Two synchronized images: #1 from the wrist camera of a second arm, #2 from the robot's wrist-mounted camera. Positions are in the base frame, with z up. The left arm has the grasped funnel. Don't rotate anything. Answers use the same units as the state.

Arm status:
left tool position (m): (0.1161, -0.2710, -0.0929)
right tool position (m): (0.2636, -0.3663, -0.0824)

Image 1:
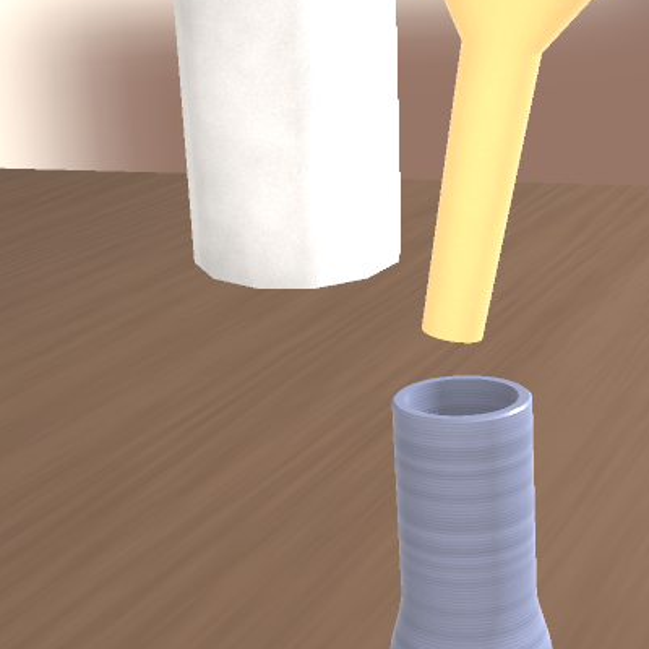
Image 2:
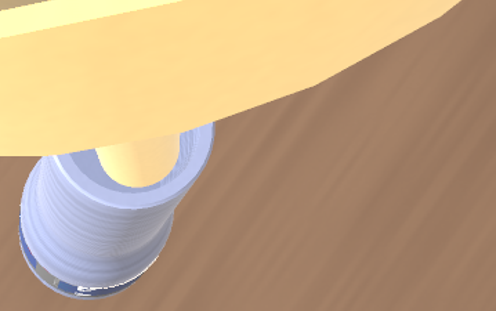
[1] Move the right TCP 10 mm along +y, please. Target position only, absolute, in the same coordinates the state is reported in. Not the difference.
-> (0.2636, -0.3563, -0.0824)
